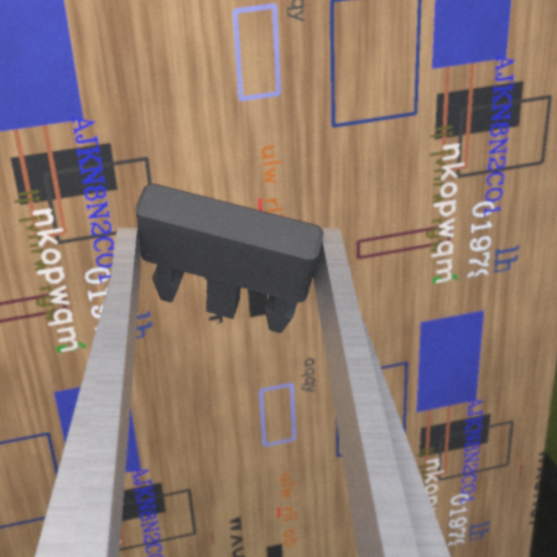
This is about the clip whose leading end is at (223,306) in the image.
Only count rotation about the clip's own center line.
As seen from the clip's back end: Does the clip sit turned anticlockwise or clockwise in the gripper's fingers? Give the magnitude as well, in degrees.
17.5° clockwise
